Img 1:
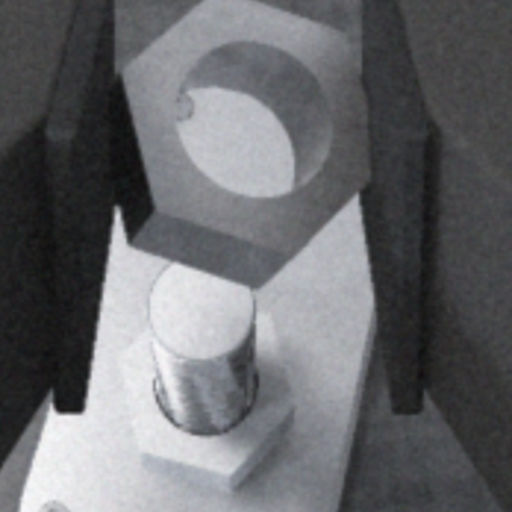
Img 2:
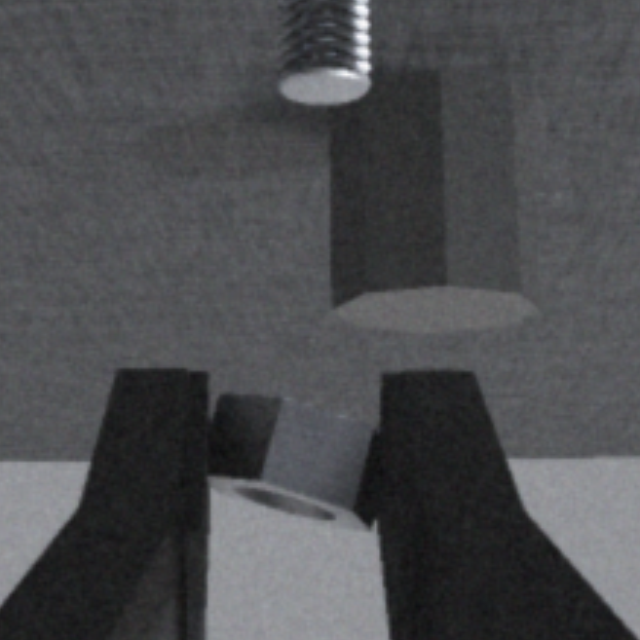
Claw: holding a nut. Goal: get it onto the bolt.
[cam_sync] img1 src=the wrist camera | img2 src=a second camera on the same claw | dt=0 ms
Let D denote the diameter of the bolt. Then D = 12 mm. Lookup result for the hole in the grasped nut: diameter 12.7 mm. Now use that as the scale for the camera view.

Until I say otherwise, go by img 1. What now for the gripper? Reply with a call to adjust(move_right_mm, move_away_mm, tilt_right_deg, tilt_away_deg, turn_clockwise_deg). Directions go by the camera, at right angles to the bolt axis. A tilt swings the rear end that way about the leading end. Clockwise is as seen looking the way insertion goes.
adjust(-2.5, 0.8, -15, 3, 0)
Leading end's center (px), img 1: (221, 159)
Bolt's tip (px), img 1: (201, 306)
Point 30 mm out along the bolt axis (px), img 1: (194, 205)
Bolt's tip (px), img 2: (324, 89)
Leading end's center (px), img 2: (306, 421)
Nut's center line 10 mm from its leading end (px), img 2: (284, 502)
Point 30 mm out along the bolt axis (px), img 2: (326, 319)
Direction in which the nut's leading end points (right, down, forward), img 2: [0.28, -0.91, 0.31]
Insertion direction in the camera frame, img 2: [0.01, -0.96, 0.29]
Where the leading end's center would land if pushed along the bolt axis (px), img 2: (304, 87)
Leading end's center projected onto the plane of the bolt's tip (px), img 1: (225, 312)
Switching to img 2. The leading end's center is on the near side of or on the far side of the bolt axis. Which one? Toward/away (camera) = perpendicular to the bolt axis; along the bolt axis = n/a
Near side
